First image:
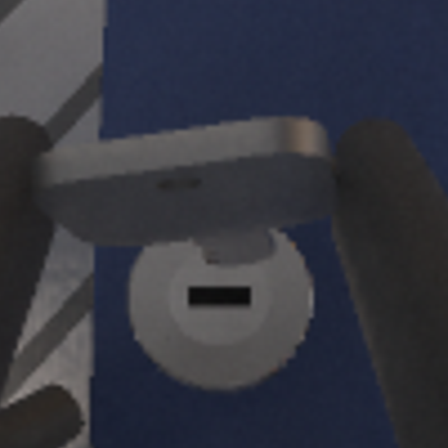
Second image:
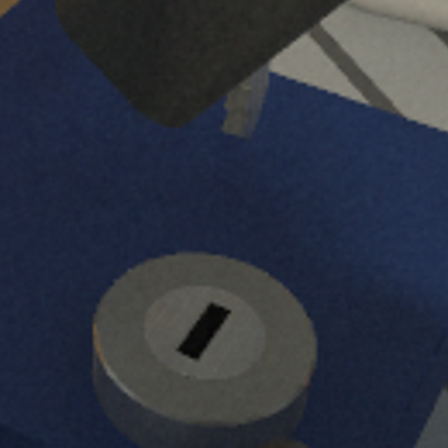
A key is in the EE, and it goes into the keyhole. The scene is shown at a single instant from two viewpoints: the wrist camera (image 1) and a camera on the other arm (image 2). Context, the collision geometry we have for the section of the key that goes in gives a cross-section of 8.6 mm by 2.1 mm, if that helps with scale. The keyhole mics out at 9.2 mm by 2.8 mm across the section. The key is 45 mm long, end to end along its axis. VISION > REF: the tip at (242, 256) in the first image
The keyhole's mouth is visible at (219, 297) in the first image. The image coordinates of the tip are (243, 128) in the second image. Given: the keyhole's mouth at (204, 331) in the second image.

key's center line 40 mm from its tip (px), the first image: (175, 166)
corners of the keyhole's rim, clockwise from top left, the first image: (187, 287), (251, 287), (251, 305), (187, 306)
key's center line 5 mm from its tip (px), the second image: (245, 95)
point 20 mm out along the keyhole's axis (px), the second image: (219, 213)
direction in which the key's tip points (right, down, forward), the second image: [0.12, 0.69, 0.72]
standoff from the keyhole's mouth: 29.6 mm
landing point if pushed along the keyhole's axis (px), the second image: (217, 310)
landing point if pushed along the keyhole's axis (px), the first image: (246, 296)

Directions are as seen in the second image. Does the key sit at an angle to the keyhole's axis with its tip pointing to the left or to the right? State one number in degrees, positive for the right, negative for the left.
3

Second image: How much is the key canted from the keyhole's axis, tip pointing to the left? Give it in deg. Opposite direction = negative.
-3

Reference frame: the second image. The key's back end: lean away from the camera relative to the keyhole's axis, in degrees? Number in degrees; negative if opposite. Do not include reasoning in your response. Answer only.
-7

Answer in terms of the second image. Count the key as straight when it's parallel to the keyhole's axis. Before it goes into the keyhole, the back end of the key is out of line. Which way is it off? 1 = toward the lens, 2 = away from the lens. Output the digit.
1

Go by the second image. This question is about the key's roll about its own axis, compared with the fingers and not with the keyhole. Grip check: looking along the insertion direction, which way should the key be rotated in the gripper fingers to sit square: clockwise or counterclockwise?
Clockwise

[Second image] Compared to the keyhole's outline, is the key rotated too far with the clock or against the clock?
against

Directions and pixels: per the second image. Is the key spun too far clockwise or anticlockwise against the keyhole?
anticlockwise

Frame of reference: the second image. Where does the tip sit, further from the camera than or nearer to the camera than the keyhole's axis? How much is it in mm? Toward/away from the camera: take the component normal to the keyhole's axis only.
further, 3.6 mm

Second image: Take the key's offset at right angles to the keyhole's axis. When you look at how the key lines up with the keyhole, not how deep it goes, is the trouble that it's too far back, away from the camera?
Yes

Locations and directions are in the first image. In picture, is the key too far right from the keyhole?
Yes

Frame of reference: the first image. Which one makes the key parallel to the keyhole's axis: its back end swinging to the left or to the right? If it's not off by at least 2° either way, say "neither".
right

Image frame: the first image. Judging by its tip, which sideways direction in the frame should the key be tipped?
Left
